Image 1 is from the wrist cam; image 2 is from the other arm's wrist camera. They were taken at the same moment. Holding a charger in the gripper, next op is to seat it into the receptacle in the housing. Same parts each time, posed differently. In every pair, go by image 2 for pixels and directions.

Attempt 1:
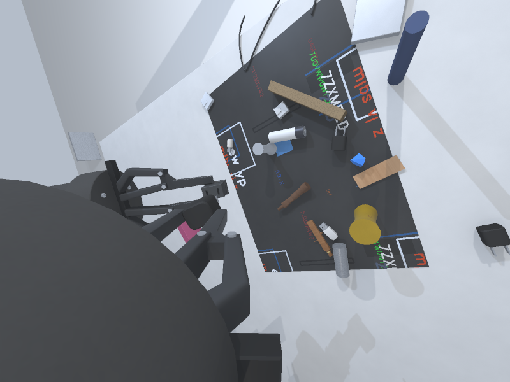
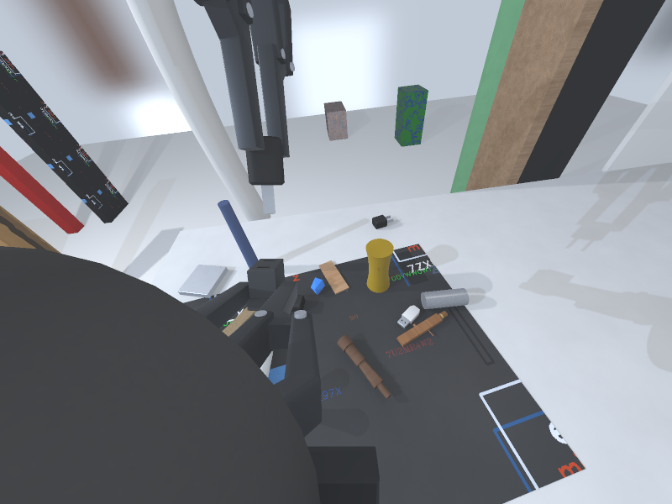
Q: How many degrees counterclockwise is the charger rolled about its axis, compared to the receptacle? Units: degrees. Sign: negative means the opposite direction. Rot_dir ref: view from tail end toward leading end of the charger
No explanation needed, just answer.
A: 14

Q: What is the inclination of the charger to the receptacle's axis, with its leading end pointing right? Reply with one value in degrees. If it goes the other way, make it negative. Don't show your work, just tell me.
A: 0

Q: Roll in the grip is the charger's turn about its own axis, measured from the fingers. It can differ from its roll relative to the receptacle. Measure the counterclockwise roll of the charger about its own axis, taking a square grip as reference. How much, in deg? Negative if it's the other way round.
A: 25
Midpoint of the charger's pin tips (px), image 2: (269, 213)
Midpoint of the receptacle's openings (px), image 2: (266, 263)

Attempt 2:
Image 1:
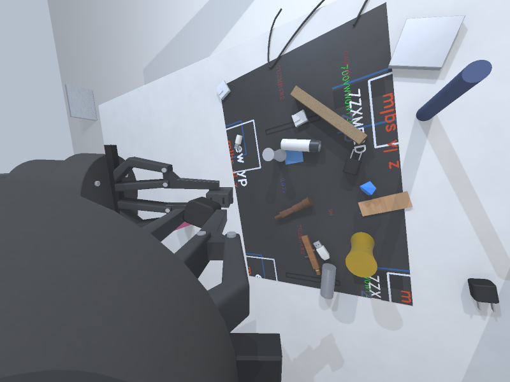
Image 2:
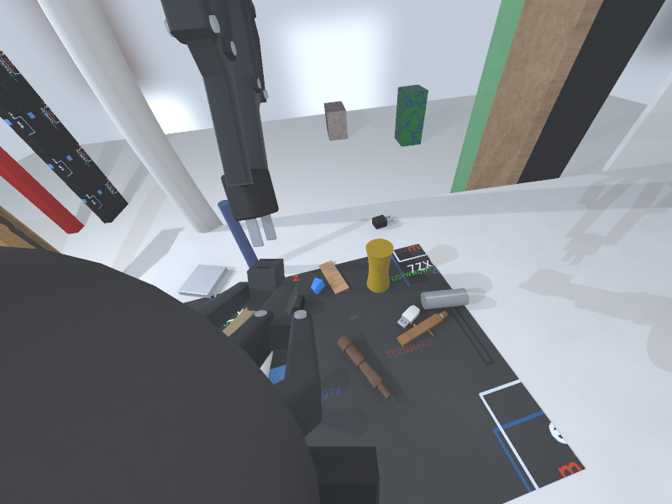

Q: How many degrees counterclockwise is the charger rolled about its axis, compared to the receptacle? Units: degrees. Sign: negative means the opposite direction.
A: -20

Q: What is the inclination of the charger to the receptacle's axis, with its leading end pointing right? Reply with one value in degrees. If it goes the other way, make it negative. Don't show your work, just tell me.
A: 10

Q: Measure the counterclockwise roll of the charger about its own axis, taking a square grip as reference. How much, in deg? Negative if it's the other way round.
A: -21
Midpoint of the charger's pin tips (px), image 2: (265, 243)
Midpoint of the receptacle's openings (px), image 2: (266, 263)

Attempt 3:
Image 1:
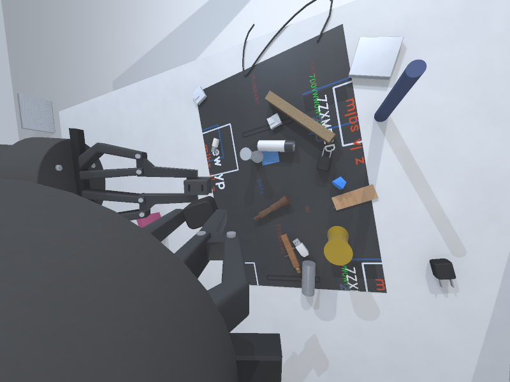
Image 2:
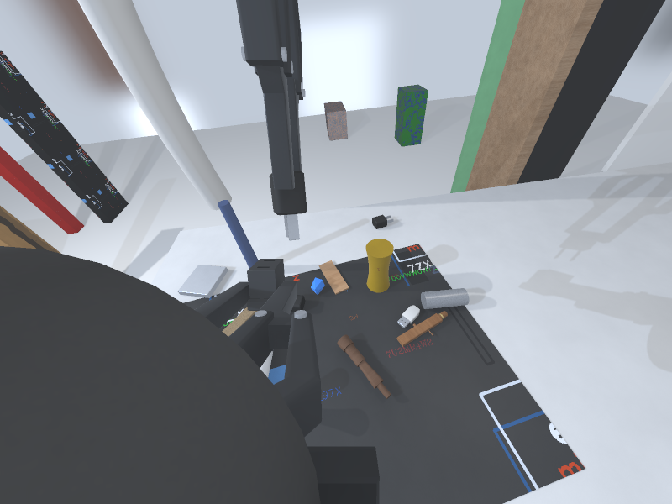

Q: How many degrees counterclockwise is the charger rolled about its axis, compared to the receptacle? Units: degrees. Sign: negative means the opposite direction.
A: 19

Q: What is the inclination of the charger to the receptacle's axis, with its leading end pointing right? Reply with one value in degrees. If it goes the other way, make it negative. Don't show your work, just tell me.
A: 2

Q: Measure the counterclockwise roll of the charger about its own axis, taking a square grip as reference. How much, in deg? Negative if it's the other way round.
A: 19
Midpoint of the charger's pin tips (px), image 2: (292, 238)
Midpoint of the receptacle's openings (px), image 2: (266, 263)

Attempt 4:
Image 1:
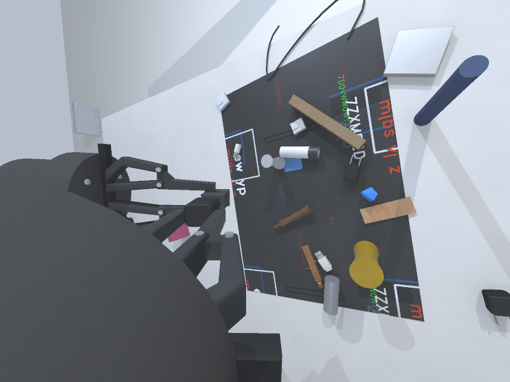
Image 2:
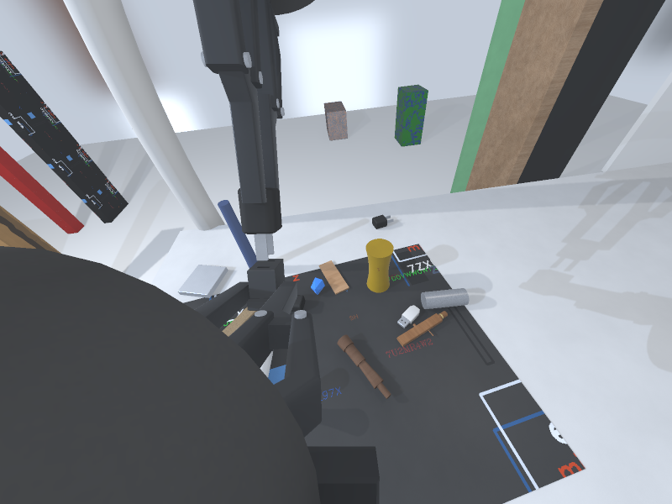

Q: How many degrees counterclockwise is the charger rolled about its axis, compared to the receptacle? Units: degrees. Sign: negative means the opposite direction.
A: 0

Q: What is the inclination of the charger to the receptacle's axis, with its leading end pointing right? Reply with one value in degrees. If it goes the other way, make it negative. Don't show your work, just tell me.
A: 0

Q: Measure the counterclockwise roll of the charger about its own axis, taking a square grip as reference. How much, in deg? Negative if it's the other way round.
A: 0
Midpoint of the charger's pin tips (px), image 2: (265, 257)
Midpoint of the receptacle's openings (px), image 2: (266, 263)

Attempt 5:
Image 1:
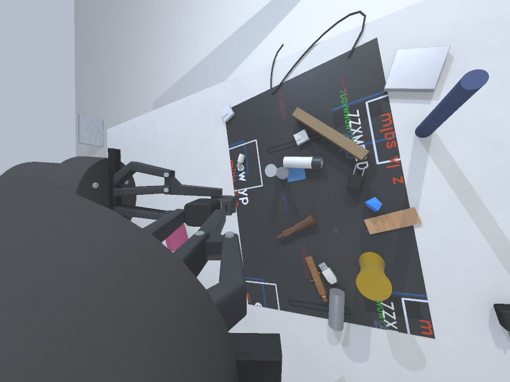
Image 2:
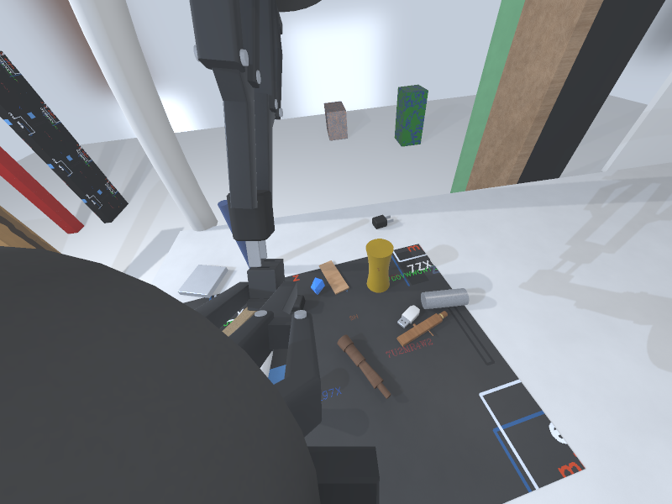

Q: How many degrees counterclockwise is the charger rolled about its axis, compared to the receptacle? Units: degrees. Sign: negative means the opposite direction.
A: 1

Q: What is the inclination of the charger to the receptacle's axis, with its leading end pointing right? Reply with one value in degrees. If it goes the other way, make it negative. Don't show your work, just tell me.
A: 1

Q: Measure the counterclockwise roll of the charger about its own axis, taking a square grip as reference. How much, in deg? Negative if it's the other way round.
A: 0
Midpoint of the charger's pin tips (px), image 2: (258, 262)
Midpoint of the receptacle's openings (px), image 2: (266, 263)
